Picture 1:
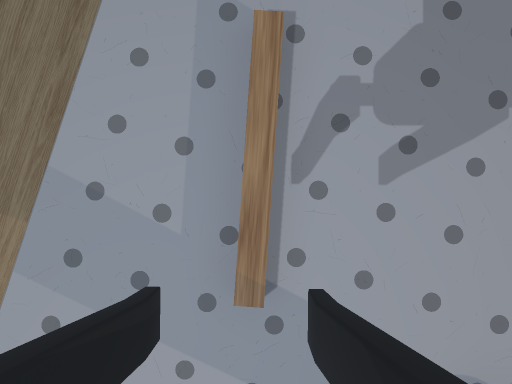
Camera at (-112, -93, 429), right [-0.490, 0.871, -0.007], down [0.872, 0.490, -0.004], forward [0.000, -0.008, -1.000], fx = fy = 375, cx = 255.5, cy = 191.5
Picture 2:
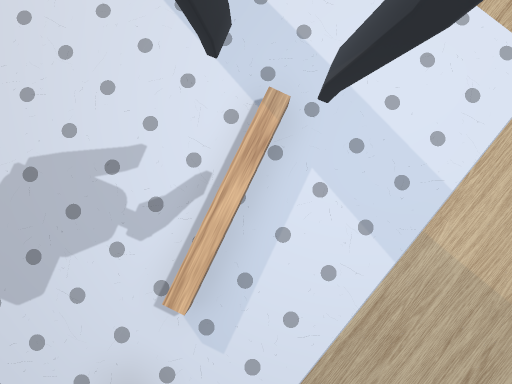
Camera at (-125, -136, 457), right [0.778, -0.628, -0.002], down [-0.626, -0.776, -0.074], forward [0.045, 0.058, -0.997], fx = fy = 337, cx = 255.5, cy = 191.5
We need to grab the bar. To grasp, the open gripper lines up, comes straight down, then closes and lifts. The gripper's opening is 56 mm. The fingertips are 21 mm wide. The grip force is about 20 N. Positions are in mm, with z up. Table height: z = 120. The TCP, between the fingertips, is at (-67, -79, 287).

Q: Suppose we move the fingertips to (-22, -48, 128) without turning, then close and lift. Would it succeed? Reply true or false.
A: false

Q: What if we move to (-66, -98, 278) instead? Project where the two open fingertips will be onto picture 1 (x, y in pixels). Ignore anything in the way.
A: (124, 284) and (263, 286)

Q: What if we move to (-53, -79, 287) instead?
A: (141, 346) and (289, 348)
